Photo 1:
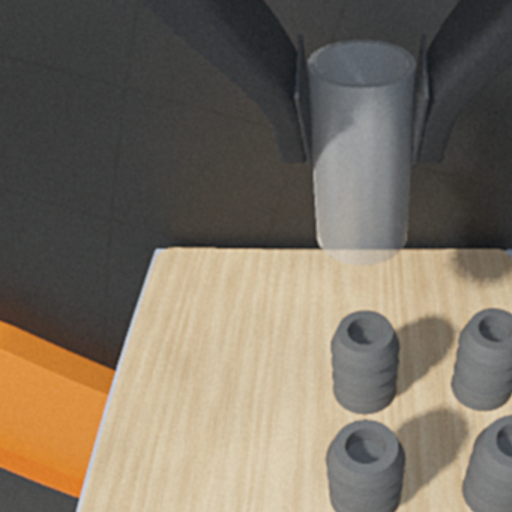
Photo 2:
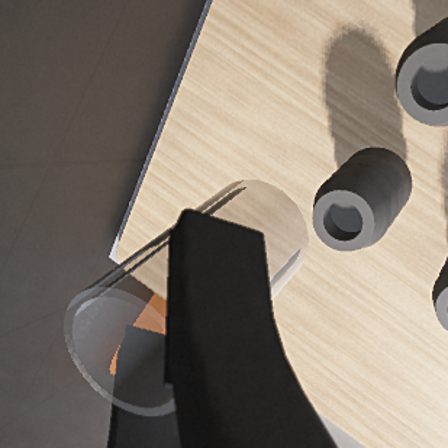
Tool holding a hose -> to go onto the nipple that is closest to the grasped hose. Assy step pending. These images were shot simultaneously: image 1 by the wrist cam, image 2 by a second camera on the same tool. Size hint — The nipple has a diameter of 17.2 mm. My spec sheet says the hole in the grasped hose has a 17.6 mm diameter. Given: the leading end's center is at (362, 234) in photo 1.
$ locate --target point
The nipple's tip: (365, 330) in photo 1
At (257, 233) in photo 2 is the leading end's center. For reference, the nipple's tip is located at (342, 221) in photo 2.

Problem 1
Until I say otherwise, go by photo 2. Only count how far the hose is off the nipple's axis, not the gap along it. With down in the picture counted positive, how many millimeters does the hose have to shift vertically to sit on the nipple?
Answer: 4.2 mm
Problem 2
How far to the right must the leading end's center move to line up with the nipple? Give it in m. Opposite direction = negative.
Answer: 0.0099
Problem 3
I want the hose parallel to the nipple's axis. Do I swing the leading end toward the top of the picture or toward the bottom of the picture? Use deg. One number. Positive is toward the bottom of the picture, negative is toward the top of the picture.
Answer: 0
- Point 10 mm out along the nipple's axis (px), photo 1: (365, 303)
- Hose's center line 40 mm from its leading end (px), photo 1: (361, 78)
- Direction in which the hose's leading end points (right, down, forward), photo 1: [0.00, 0.81, 0.59]
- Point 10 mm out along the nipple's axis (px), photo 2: (326, 240)
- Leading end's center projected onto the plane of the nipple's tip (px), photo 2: (299, 194)
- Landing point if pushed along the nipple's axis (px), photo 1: (362, 297)
